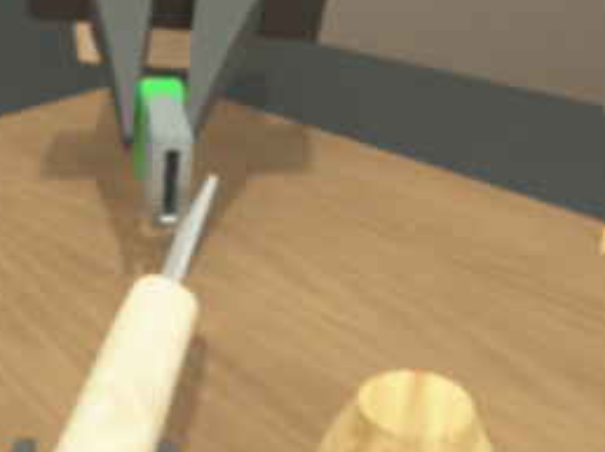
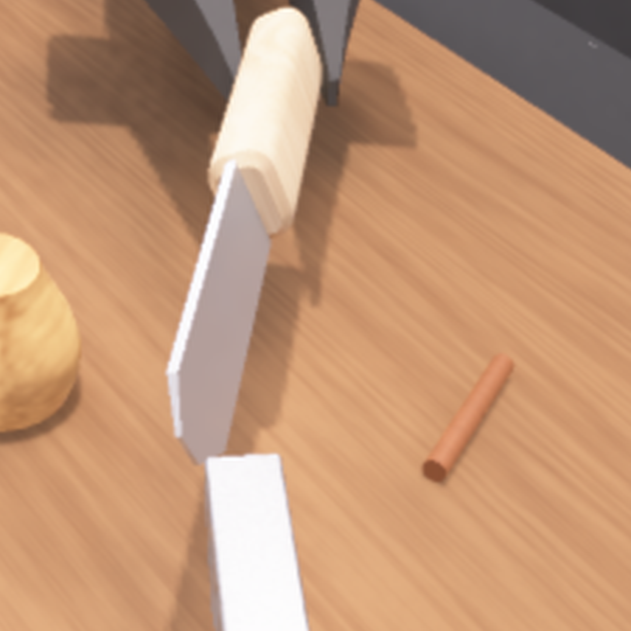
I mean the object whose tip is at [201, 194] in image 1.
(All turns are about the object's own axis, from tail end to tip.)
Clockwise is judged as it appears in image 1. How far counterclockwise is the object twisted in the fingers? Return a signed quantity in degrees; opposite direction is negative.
-24
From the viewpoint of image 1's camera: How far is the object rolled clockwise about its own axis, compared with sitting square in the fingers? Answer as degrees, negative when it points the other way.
24
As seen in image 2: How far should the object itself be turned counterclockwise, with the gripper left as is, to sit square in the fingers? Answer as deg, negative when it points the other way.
-24
